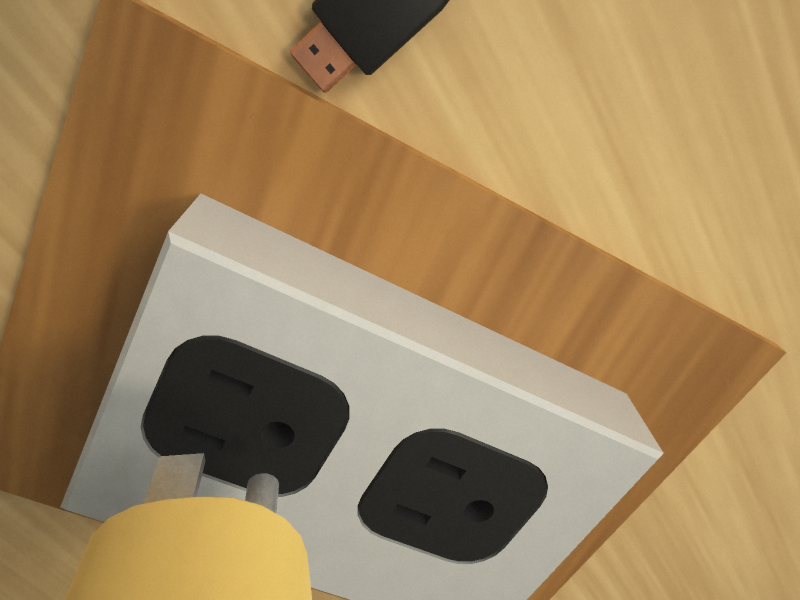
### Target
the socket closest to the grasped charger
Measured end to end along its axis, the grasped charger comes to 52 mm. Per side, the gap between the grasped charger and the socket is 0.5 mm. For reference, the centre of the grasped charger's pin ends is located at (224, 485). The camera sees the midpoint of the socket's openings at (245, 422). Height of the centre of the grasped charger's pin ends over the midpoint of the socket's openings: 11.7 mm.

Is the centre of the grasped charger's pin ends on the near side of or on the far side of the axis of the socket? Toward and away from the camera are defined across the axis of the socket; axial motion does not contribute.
Far side
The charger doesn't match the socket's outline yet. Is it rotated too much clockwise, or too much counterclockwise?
It's rotated too much counterclockwise.
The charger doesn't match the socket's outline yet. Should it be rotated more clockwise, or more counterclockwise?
It should be rotated more clockwise.
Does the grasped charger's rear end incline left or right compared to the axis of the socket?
Right
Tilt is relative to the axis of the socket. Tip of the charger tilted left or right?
Left
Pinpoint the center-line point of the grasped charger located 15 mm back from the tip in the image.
(208, 570)
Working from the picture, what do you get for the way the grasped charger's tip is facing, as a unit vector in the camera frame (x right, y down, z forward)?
[-0.11, -0.48, 0.87]
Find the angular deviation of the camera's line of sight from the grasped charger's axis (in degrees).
46°
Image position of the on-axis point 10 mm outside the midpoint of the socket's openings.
(233, 464)
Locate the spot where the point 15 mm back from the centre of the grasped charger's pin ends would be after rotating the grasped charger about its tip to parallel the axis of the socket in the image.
(199, 569)
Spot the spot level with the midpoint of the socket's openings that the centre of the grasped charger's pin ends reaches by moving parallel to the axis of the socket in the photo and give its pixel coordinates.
(239, 435)
